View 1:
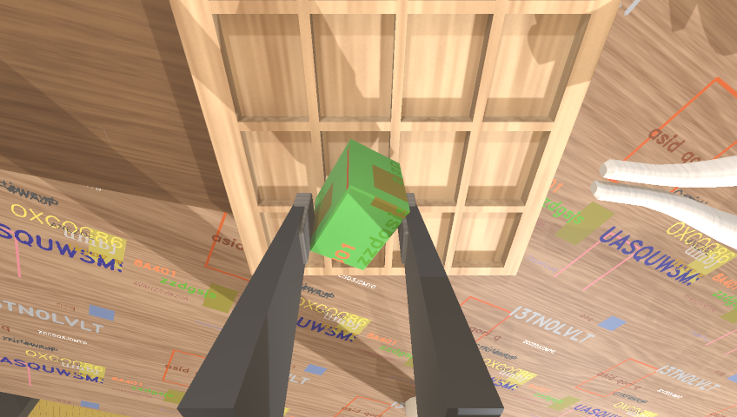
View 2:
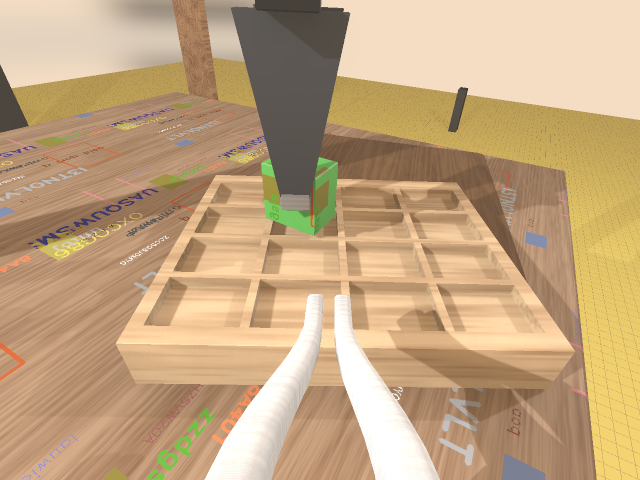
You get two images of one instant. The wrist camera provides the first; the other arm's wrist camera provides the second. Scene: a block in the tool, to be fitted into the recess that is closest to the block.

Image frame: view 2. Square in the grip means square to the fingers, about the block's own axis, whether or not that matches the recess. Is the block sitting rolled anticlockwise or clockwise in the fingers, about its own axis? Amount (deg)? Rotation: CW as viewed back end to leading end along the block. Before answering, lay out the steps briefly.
Across its leading end, its midline runs from [278, 209] to [323, 226]
Square in the fingers, that would run from [273, 216] to [327, 218]
So it's rolled about 30° clockwise
Answer: 30° clockwise
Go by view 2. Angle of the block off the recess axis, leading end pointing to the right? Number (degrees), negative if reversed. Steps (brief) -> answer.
Leading end at [300, 217]
10 mm back along its center line: [300, 204]
If it were straight, that would be at [300, 204]
The difference has a component of 0.0 px to the right
At about 1.63 px/mm, that's 0.0 / 1.63 = 0.0 mm
Its back end leans asin(0.0 / 10) = 0° that way
Answer: 0
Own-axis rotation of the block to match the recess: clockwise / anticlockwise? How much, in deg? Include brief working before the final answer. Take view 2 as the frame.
Across its leading end, its midline runs from [278, 209] to [323, 226]
Matched to the recess, that would run from [273, 216] to [327, 218]
So it's rolled about 30° clockwise
Answer: 30° anticlockwise
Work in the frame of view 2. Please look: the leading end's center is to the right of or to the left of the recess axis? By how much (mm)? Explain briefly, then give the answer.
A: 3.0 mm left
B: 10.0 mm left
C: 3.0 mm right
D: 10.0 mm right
Leading end at [300, 217], recess at [305, 221]
Gap along the axis ≈ 3.0 mm
Pushed straight in, it lands at [300, 221]
Its miss has a component of 4.7 px to the left
Scale that way ≈ 1.57 px/mm
Offset = 4.7 / 1.57 = 3.0 mm
Answer: A
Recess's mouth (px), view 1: [356, 171]
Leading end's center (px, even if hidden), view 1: [356, 180]
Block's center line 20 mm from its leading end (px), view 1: [356, 205]
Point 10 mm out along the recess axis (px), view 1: [355, 182]
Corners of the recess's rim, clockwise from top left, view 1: [319, 131], [390, 131], [387, 206], [326, 206]
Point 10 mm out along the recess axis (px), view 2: [305, 208]
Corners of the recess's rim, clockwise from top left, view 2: [275, 208], [336, 210], [338, 236], [269, 234]
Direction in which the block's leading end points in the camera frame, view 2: [-0.04, 0.79, 0.61]
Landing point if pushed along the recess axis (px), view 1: [356, 176]
